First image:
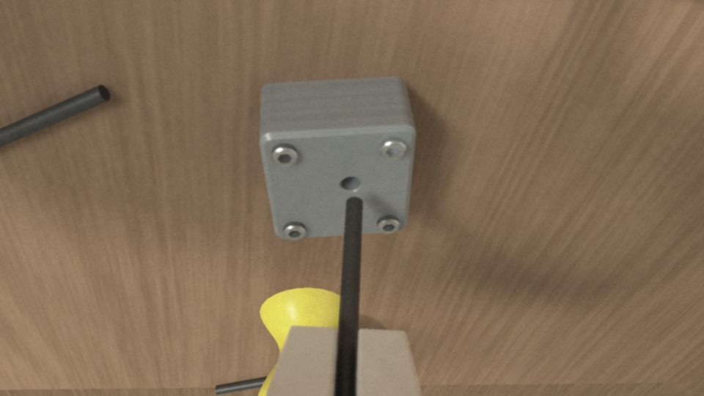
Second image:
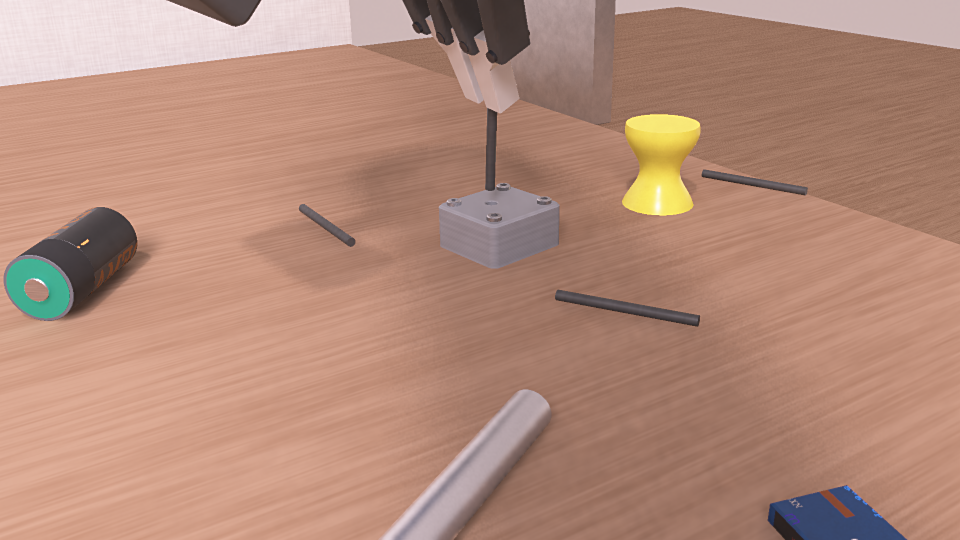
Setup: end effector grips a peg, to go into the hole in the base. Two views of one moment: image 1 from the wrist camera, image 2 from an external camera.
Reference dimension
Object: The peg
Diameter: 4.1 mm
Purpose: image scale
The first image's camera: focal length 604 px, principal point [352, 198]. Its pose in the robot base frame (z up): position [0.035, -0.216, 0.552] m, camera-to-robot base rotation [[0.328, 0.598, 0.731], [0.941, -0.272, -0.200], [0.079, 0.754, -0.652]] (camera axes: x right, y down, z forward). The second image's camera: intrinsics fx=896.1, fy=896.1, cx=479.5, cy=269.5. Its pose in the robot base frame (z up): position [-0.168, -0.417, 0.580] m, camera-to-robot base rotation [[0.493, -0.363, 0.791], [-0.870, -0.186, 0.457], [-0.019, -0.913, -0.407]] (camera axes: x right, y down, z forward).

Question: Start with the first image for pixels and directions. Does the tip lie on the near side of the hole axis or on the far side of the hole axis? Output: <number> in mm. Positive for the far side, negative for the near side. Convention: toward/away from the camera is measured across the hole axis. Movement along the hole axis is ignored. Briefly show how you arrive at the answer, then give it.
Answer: The first image: tip at [354, 202], hole at [351, 184]
The second image: tip at [490, 188], hole at [491, 202]
Let g be the gap along the axis, d the offset away from the first image's camera, and s the offset to the right in the first image
s ≈ 0.4 mm
In the first image it looks 4.3 mm out along the axis: 0.74 g + 0.67 d = 4.3
In the second image it looks -0.6 mm across the axis (right is positive): 0.7 d - 0.72 s = -0.6
Solving: g = 6.2 mm, d = -0.4 mm
=> -0.4

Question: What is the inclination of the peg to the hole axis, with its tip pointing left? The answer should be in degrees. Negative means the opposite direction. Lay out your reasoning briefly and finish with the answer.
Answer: Tip at [354, 202]
30 mm back along its center line: [349, 309]
If it were straight, that would be at [366, 312]
The difference has a component of 16.6 px left
At about 4.86 px/mm, that's 16.6 / 4.86 = 3.4 mm
Its back end leans asin(3.4 / 30) = 7° that way, so its tip points right
=> -7

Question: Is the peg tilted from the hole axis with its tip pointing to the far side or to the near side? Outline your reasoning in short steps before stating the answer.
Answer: Tip at [354, 202]
30 mm back along its center line: [349, 309]
If it were straight, that would be at [366, 312]
The difference has a component of 4.4 px to the near side
At about 2.48 px/mm, that's 4.4 / 2.48 = 1.8 mm
Its back end leans asin(1.8 / 30) = 3° that way, so its tip points to the far side
=> Far side
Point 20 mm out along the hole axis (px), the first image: [357, 250]
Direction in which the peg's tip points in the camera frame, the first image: [0.04, -0.72, 0.69]
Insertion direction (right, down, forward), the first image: [-0.08, -0.75, 0.65]
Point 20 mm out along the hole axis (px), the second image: [490, 156]
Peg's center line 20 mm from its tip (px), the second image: [491, 144]
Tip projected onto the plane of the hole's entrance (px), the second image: [490, 202]
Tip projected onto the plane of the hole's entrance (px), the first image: [352, 183]

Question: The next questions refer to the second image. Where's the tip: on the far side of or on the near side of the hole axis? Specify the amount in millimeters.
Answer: 0.0 mm

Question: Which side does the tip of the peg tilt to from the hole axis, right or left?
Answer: Left
